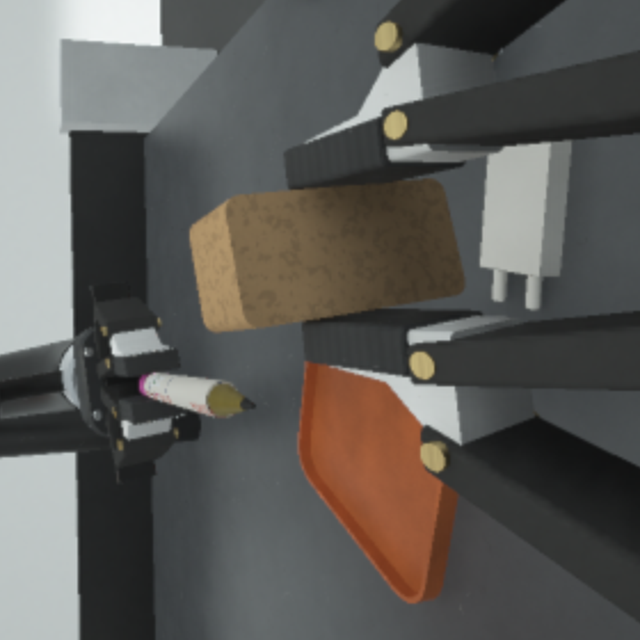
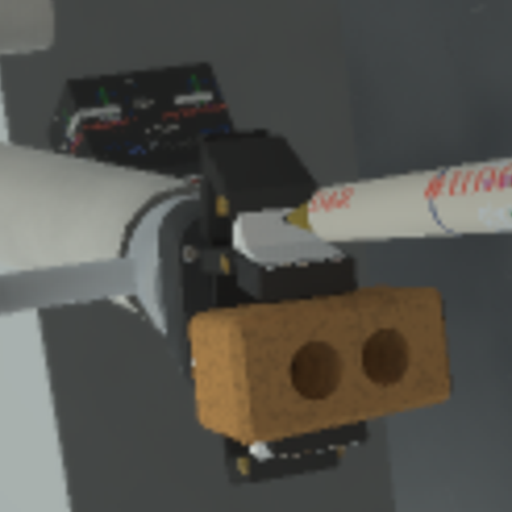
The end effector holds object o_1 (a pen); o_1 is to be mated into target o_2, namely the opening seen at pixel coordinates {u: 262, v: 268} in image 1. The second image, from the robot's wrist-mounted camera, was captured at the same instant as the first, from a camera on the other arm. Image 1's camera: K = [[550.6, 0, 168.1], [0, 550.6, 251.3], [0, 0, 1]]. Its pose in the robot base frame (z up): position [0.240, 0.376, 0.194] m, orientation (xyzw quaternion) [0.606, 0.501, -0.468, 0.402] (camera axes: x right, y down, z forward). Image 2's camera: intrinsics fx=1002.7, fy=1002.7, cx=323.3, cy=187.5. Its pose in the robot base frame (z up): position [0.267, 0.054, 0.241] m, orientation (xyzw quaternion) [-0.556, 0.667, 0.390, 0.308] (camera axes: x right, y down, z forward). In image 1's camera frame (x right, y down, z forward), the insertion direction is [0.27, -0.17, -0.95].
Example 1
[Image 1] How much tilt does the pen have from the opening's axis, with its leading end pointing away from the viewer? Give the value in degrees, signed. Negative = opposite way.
0
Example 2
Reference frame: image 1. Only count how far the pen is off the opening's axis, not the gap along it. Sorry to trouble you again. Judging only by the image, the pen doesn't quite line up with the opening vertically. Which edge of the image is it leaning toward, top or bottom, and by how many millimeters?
Bottom, 34.0 mm
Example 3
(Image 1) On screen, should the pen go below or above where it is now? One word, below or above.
above
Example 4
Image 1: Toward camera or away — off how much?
3.4 mm toward the camera.
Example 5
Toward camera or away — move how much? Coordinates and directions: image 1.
3.4 mm away from the camera.
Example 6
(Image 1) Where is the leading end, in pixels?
[254, 406]
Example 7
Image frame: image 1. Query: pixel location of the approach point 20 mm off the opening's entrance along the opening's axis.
[232, 278]
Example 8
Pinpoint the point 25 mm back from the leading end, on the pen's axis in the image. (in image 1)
[218, 398]
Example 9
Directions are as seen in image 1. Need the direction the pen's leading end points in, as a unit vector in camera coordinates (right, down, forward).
[0.27, -0.18, -0.95]
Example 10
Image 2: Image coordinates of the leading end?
[283, 219]
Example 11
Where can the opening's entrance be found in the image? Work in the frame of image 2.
[316, 370]
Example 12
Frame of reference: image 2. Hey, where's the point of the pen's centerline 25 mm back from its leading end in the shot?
[340, 213]
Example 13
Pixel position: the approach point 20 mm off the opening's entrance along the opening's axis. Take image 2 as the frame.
[362, 379]
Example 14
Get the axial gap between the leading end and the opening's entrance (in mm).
5.0
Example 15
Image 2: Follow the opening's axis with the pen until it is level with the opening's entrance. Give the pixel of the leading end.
[273, 220]
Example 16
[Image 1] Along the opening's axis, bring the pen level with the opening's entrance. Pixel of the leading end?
[263, 408]
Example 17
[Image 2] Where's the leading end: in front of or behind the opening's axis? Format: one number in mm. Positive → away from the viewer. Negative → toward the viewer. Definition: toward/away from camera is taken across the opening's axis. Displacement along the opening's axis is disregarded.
-12.5
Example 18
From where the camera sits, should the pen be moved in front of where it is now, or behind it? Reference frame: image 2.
behind
